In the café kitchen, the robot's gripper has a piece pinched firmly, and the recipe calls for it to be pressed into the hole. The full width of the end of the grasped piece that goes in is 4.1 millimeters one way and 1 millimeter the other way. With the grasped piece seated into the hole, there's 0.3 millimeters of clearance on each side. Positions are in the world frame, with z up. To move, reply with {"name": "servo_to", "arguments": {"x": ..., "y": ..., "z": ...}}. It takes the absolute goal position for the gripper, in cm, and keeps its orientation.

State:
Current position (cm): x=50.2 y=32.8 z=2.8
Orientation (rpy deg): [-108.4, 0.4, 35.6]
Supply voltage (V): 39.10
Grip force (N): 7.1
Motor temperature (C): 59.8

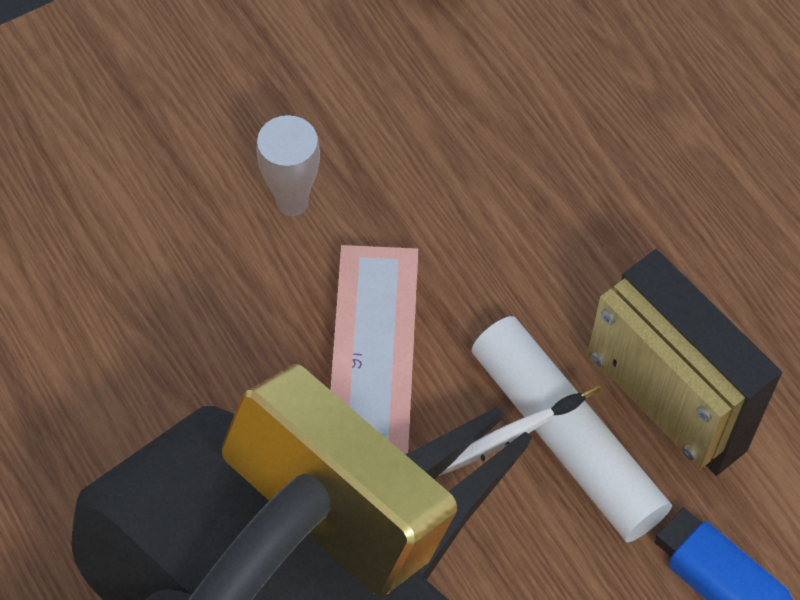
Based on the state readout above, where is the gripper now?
x=50.2 y=32.8 z=2.8
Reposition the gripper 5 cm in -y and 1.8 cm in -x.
{"name": "servo_to", "arguments": {"x": 48.4, "y": 27.8, "z": 2.8}}
